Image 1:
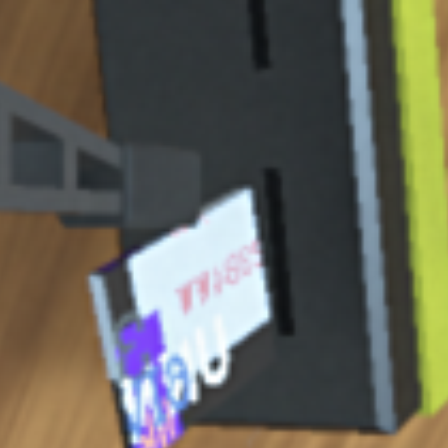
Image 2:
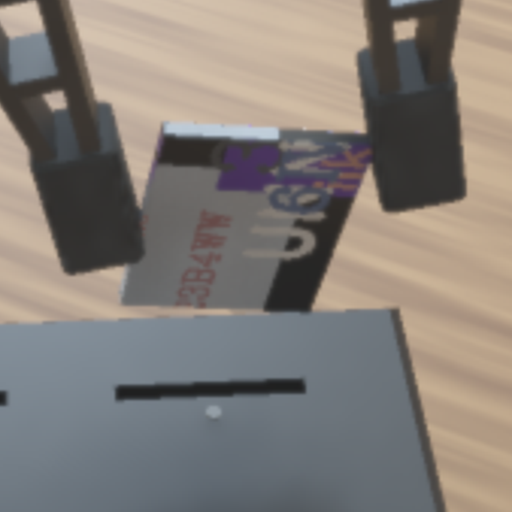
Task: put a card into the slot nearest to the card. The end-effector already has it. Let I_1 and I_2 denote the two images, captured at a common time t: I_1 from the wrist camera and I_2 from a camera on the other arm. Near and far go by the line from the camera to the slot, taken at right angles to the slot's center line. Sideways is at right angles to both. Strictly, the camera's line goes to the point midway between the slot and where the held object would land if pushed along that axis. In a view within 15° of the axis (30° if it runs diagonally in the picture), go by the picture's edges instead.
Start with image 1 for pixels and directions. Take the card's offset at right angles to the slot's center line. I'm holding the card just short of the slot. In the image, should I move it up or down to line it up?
up
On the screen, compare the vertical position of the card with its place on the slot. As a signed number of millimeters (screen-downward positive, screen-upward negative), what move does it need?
-1.2 mm
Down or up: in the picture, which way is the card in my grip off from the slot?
down
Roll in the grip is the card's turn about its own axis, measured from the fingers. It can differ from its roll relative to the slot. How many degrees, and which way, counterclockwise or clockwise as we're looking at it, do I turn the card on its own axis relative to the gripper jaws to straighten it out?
2 degrees counterclockwise
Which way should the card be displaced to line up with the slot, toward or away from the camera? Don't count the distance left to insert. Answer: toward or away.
away
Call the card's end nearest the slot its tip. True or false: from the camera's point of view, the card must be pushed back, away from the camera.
True
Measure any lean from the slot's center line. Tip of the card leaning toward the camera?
Yes
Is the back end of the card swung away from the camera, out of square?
Yes
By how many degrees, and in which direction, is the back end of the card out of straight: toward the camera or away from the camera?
10°, away from the camera
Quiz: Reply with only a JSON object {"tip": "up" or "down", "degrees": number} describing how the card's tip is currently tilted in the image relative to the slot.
{"tip": "up", "degrees": 3}
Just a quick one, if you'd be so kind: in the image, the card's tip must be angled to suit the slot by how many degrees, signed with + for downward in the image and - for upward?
+3°
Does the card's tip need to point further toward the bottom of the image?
Yes
